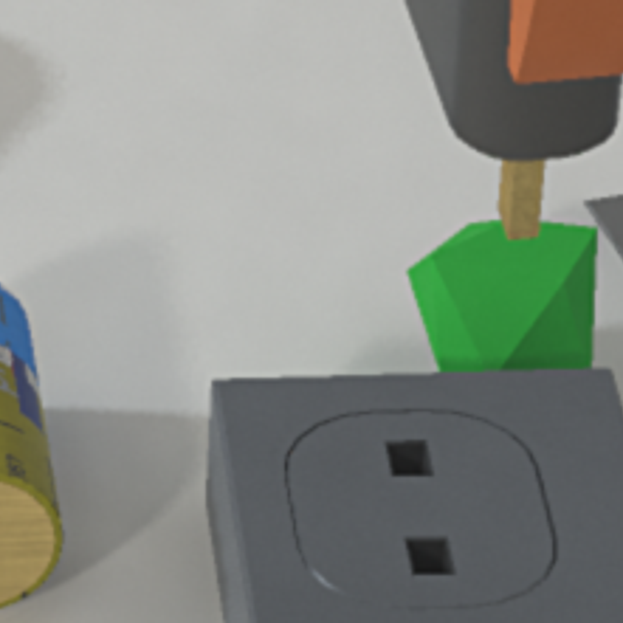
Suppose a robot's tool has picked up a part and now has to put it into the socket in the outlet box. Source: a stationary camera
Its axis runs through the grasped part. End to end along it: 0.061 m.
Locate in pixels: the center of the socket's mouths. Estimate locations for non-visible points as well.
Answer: (419,506)
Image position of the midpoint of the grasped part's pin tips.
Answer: (498,174)
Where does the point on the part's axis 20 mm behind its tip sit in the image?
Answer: (508,51)
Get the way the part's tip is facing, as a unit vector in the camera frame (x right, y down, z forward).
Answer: [0.02, 0.74, 0.67]
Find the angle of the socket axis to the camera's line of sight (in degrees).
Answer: 52°
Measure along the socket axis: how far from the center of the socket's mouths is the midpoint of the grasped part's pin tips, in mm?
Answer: 55.1 mm
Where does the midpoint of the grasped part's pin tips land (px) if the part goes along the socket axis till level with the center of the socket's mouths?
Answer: (467,503)
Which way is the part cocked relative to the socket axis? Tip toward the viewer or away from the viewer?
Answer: Away
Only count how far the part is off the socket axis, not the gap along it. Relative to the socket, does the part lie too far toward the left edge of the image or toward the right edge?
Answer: It lies too far toward the right edge.
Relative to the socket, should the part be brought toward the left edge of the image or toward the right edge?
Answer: It should be brought toward the left edge.
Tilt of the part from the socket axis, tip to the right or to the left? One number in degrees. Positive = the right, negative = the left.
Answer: 1
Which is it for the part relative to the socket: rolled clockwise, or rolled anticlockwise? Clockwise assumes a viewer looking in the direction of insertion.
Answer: Anticlockwise
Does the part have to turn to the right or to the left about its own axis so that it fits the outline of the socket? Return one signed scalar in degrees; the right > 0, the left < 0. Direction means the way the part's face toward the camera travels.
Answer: -5
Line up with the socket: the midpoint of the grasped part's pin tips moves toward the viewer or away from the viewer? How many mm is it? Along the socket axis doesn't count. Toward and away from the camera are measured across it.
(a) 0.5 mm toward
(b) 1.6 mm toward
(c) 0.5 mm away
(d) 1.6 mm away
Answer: b
